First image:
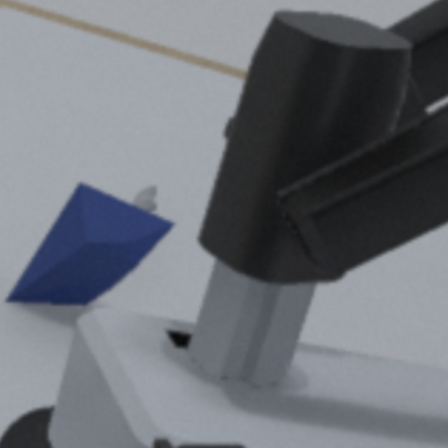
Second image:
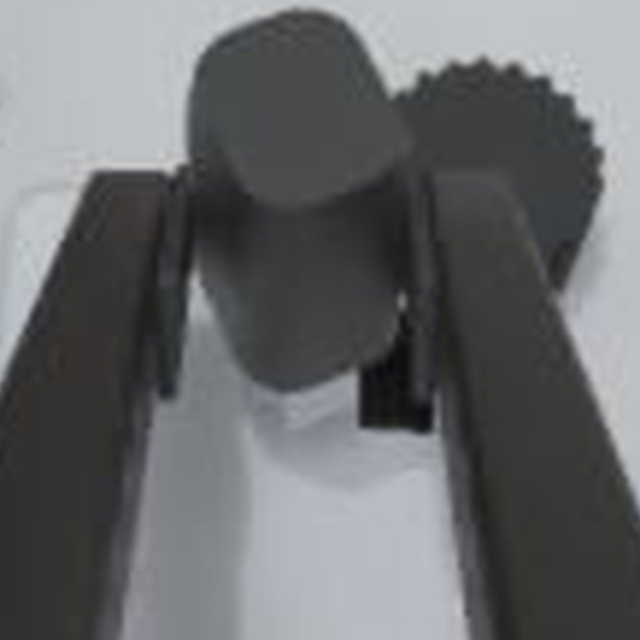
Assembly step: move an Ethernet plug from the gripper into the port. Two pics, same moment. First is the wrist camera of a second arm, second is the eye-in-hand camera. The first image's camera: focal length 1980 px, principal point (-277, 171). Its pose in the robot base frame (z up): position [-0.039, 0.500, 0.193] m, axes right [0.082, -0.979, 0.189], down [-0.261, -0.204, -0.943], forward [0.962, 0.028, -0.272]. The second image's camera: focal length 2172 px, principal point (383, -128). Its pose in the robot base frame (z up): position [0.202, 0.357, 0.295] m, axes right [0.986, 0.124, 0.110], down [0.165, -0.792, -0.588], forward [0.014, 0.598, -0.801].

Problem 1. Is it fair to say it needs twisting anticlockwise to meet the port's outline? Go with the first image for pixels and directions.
No

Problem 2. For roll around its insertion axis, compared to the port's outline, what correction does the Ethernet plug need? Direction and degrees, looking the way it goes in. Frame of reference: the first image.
Clockwise 27°

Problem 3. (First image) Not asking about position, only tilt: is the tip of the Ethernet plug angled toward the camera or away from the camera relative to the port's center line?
away

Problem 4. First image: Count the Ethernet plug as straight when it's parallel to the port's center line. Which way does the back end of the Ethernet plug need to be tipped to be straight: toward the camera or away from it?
The back end needs to be tipped away from the camera.

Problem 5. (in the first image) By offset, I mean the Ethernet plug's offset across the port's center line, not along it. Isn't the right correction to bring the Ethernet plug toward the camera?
No

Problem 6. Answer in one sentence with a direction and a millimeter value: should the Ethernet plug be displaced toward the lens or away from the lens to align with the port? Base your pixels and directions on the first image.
It should be displaced 9 mm away from the lens.

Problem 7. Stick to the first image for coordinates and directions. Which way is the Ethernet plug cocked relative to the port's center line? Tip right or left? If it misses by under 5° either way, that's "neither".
neither

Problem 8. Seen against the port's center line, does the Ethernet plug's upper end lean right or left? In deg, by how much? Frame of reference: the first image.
right, 1°
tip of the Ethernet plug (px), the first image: (236, 366)
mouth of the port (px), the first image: (212, 345)
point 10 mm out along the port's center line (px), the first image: (231, 275)
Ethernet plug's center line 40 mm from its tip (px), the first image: (328, 74)
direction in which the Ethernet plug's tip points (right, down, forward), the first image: [-0.19, 0.92, 0.34]
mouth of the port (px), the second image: (398, 369)
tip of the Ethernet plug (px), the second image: (296, 362)
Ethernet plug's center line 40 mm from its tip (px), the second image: (297, 143)
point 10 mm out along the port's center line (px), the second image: (411, 322)
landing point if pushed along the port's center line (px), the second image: (295, 367)
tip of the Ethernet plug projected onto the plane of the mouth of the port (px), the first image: (234, 372)
